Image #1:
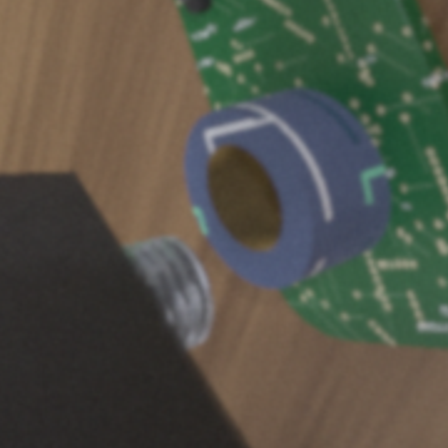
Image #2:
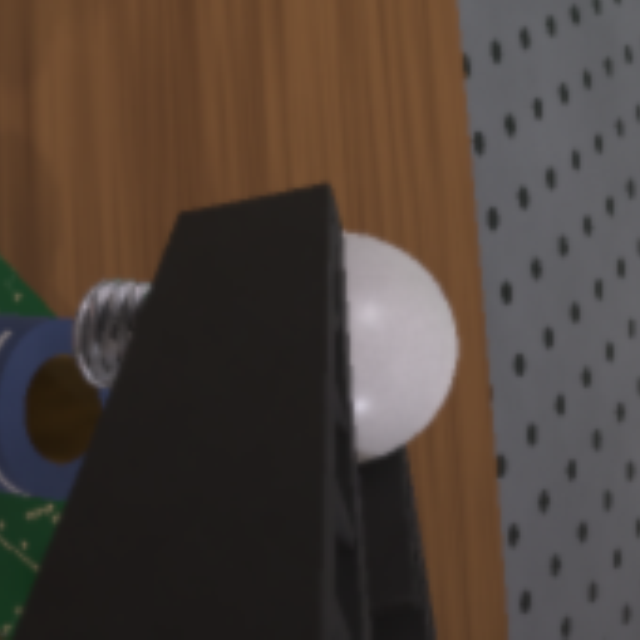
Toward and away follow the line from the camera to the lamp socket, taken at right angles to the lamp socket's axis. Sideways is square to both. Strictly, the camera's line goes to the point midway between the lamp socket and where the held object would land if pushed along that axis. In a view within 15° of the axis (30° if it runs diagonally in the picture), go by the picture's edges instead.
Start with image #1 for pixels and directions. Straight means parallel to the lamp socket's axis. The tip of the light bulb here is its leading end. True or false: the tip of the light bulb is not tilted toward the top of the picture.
True

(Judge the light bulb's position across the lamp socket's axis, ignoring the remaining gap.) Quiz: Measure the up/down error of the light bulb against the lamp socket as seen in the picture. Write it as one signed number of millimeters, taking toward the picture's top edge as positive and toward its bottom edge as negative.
-8 mm

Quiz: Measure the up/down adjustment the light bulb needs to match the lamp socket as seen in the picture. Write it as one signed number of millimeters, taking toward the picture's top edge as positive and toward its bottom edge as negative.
+8 mm

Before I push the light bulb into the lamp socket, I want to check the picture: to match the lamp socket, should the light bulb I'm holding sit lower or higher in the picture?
higher

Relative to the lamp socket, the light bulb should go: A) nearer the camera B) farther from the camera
A
